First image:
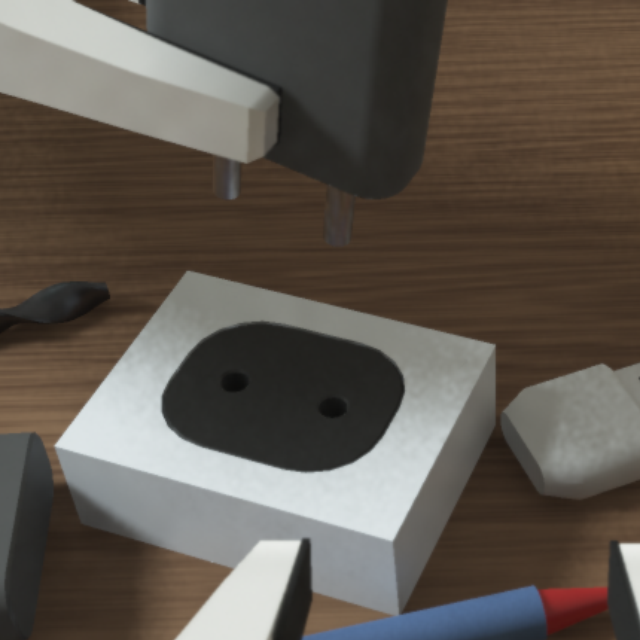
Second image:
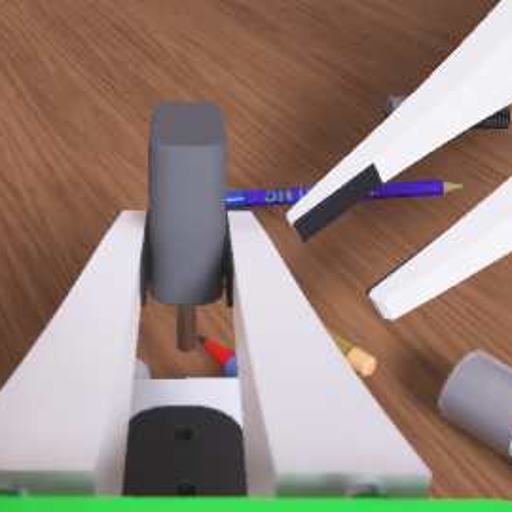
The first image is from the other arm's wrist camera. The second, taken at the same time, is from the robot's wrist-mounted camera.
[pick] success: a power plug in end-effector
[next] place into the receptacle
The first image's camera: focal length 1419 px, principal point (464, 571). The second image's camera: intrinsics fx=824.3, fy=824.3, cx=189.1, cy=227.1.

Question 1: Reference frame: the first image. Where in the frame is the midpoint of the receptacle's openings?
(283, 393)
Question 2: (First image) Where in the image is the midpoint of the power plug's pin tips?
(281, 215)
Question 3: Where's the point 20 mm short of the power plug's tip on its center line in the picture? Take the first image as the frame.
(287, 106)
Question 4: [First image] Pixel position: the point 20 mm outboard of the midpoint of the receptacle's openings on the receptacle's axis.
(269, 305)
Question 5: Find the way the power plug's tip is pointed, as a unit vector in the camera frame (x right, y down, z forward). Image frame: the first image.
[-0.15, 0.57, 0.81]
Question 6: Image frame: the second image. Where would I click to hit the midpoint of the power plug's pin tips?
(186, 329)
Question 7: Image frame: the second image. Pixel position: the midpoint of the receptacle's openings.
(184, 459)
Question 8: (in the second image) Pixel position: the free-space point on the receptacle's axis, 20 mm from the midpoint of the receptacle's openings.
(185, 402)
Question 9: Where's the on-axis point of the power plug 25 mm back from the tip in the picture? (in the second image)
(187, 231)
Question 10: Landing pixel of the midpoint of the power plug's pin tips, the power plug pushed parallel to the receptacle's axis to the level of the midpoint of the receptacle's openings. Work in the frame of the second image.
(183, 446)
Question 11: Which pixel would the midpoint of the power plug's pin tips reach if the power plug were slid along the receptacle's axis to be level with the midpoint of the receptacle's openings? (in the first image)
(307, 399)
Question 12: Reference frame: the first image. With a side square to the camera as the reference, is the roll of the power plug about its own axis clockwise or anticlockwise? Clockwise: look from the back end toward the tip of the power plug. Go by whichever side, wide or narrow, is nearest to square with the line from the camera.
Clockwise
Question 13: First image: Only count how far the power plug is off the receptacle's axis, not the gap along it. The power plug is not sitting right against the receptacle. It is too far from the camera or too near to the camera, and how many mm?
Too near to the camera, by 2.3 mm.
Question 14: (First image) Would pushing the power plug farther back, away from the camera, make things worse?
No
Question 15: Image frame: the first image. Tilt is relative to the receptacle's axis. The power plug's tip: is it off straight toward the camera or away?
Away, by 5°.
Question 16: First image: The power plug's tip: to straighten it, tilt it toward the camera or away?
Toward, by 5°.
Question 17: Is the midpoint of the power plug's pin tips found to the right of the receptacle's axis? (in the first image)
Yes
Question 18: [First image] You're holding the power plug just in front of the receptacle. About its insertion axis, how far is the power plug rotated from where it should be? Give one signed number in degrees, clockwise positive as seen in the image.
+3°
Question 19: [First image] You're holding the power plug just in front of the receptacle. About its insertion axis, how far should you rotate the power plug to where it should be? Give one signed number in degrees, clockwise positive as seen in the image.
-3°
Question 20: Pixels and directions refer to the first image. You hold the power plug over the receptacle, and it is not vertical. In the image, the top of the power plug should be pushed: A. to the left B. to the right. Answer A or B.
A
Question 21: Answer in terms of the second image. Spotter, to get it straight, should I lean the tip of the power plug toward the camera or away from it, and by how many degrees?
Away from the camera, 10°
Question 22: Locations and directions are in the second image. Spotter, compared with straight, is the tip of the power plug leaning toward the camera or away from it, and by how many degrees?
Toward the camera, 10°
